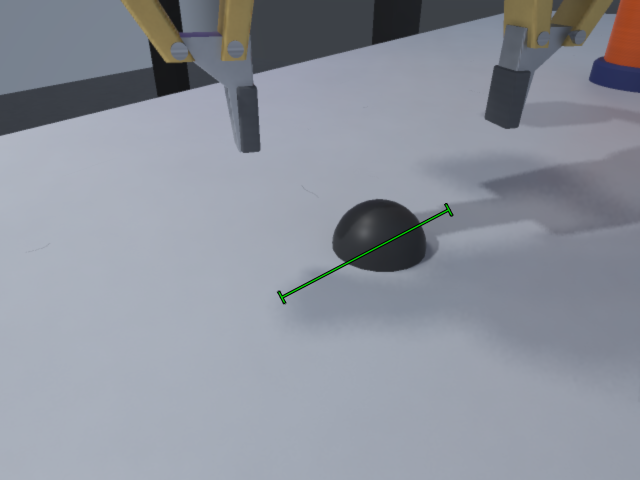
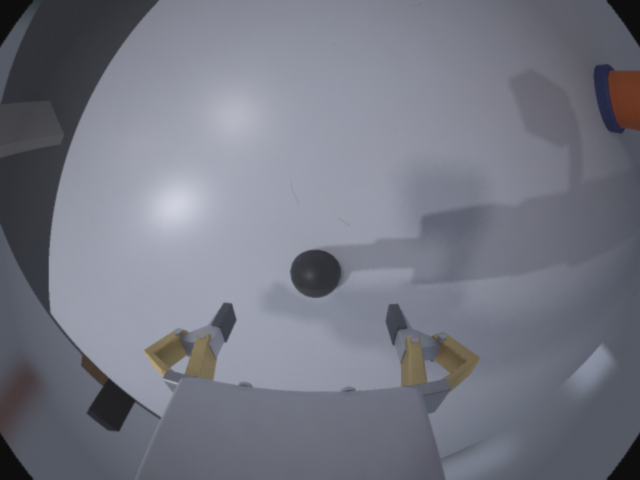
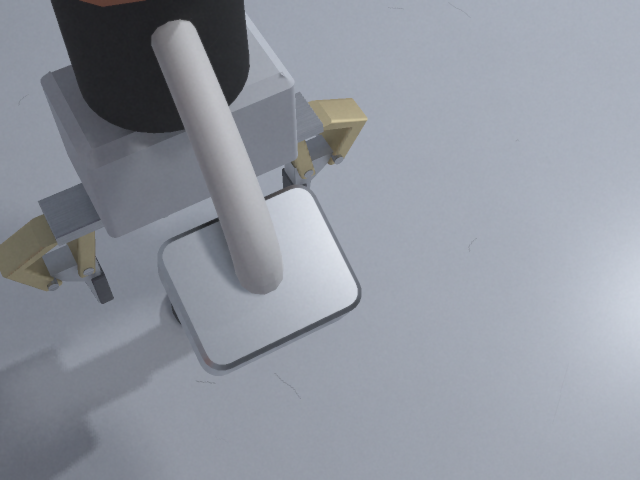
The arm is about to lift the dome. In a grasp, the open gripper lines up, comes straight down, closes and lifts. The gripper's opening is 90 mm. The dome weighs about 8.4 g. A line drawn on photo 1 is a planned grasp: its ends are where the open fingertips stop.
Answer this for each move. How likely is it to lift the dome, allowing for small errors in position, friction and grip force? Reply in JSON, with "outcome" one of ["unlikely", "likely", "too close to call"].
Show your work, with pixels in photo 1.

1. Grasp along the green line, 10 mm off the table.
Open fingertips: (281, 297) and (448, 209)
Way in: clear.
The fingers overlap it by 8 mm from their tips.
They meet a corner or a slope.
That's too steep for friction to hold.
Answer: {"outcome": "unlikely"}
